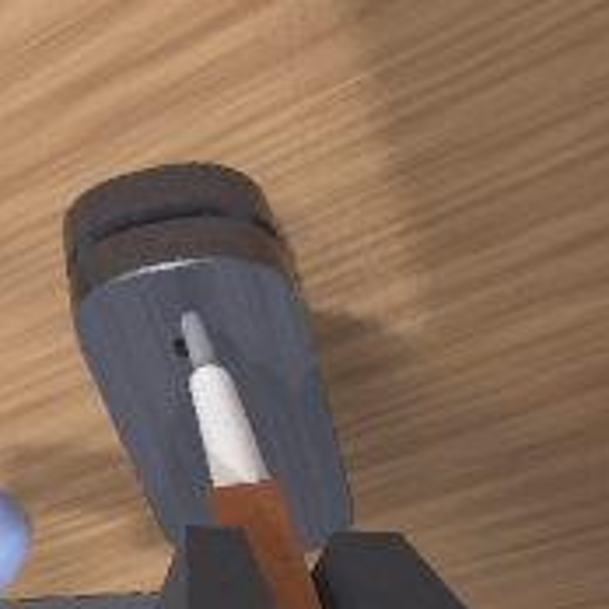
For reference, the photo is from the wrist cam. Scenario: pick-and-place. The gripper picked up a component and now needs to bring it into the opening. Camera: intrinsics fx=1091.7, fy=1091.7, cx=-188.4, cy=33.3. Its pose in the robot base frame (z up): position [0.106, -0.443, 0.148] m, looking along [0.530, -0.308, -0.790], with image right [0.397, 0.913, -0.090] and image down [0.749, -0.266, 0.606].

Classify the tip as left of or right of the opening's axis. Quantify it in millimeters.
Right, 1.1 mm
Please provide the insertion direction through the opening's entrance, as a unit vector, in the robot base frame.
[0.00, 0.00, -1.00]
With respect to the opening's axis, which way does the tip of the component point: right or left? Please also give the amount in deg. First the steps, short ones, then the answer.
Tip at (191, 318)
30 mm back along its center line: (261, 545)
If it were straight, that would be at (243, 548)
The difference has a component of 17.8 px right
At about 9.93 px/mm, that's 17.8 / 9.93 = 1.8 mm
Its tail end leans asin(1.8 / 30) = 3° that way, so its tip points left
Final answer: Left, 3 degrees
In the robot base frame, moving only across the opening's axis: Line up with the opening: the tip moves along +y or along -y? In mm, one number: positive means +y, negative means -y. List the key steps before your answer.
Move right ≈ -1.1 mm, along [0.07, 1.00, 0.00]
Move farther from the camera ≈ 6.1 mm, along [1.00, -0.07, 0.00]
y: -1.1 × 1.0 + 6.1 × -0.07 = -1.5 mm
Final answer: -1.5
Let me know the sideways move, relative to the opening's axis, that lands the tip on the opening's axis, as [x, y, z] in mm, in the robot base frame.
[6.0, -1.5, 0.0]
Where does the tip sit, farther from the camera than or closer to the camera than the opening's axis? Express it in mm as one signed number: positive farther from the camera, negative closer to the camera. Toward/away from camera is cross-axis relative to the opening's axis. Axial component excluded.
-6.1
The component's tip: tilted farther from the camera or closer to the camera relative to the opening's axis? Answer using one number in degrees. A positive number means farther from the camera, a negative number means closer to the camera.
0
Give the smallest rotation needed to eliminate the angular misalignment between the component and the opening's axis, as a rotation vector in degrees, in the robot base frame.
[3, 0, 0]
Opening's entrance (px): (188, 347)
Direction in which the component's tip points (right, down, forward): [0.04, -0.59, 0.81]
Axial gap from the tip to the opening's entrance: 0.2 mm
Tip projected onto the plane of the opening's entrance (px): (191, 317)
